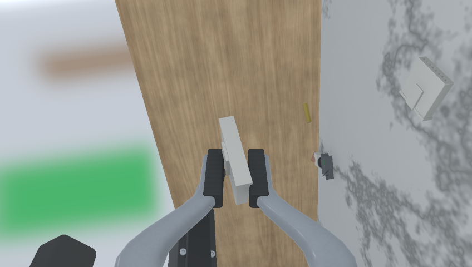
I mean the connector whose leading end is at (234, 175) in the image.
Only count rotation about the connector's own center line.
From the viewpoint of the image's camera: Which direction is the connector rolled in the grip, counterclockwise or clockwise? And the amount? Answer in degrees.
counterclockwise, 13.9°
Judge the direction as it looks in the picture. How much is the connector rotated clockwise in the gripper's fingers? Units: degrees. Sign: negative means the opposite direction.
-13.9
